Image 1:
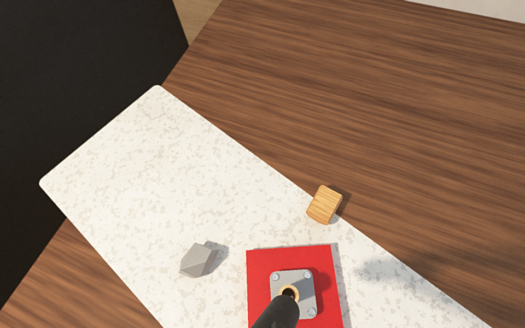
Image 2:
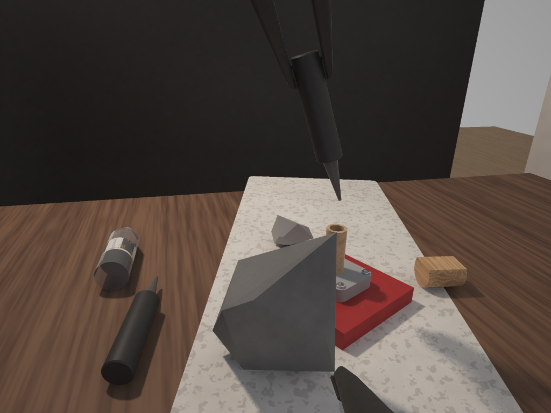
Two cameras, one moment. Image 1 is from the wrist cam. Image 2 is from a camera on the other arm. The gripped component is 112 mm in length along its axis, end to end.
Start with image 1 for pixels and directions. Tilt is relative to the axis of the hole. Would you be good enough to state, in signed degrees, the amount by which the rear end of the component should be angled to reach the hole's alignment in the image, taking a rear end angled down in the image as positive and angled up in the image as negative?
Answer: -14°
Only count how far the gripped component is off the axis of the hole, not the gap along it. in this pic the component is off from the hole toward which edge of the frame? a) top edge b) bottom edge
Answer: b
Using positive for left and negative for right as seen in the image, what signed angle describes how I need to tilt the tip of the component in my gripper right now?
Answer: 11°
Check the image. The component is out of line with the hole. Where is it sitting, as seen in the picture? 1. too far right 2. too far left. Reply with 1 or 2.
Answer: 1
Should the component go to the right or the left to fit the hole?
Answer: It should go to the left.
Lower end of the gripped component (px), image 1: (291, 297)
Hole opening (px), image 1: (288, 295)
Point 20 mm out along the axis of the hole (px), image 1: (289, 295)
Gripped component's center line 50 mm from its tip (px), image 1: (279, 319)
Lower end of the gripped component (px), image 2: (339, 200)
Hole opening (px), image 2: (336, 228)
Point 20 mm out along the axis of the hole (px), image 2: (339, 205)
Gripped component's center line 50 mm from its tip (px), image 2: (325, 139)
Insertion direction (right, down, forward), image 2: [-0.03, 0.93, 0.37]
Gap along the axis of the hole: 25.2 mm
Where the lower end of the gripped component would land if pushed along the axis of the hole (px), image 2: (337, 229)
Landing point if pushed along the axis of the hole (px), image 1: (290, 297)
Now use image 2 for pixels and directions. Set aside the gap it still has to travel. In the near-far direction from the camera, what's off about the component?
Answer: It's too near the camera.
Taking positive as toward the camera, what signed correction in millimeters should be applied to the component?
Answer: -2.1 mm
